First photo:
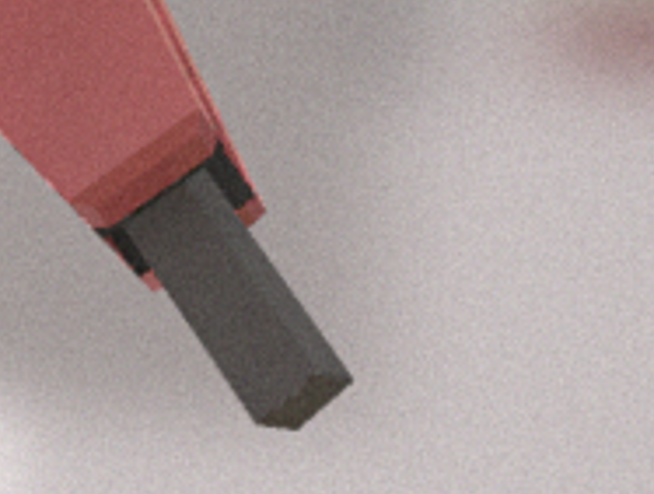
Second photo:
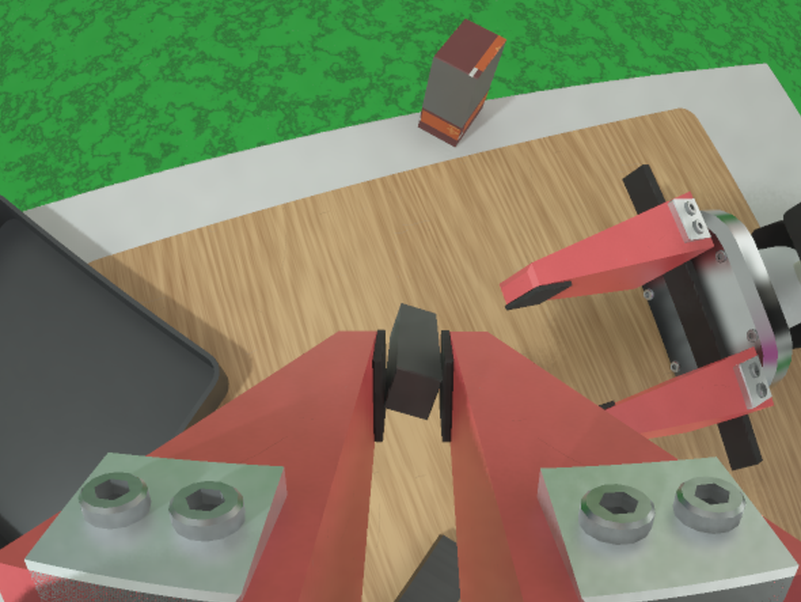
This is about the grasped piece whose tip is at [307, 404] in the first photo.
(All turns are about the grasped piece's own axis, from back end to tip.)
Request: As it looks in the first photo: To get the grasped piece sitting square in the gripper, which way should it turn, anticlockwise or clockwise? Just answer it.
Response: clockwise
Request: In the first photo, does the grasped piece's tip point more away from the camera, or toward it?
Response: toward
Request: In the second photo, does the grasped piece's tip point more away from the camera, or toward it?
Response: away
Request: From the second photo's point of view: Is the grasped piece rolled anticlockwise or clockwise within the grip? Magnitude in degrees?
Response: clockwise, 18°
